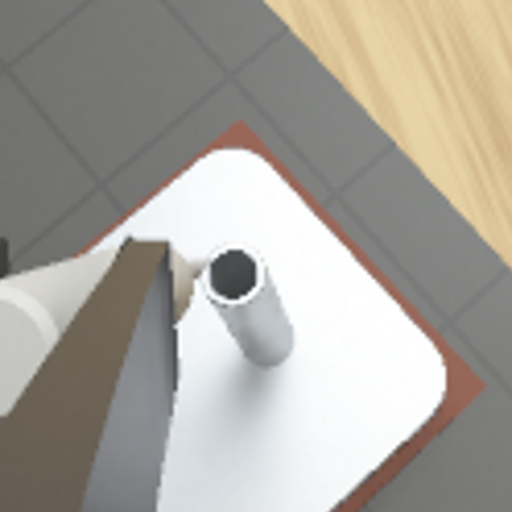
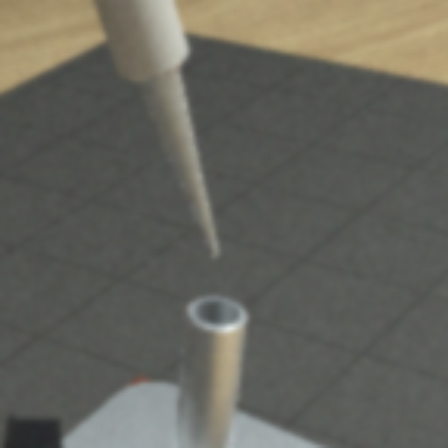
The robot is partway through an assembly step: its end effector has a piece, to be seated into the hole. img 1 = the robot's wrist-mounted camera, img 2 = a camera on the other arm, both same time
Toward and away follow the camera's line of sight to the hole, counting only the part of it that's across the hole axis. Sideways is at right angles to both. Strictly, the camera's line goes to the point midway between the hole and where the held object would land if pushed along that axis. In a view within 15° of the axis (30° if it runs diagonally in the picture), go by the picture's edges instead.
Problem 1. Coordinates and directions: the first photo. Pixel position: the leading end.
[207, 259]
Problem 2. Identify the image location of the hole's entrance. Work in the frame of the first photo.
[233, 274]
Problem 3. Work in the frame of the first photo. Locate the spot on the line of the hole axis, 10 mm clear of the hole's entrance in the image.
[224, 257]
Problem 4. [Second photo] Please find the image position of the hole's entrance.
[216, 312]
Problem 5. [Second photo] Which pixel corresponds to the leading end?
[215, 254]
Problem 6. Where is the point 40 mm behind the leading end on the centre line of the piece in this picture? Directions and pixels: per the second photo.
[151, 58]
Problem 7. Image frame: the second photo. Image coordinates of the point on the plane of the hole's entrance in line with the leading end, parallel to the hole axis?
[210, 305]
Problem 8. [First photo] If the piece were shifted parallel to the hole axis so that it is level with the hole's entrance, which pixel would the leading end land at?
[217, 277]
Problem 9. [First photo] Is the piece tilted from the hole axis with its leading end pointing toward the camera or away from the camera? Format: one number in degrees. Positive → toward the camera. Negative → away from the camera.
-17
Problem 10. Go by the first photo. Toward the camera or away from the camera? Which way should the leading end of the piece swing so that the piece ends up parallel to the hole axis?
Toward
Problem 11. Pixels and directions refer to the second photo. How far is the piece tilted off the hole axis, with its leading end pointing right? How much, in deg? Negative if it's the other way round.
20
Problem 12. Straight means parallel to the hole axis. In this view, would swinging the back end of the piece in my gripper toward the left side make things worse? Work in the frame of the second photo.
Yes
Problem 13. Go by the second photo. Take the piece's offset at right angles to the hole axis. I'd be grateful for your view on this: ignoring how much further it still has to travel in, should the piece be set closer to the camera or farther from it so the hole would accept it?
closer
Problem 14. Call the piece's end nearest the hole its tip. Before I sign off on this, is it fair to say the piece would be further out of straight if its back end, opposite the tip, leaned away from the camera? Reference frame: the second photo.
No
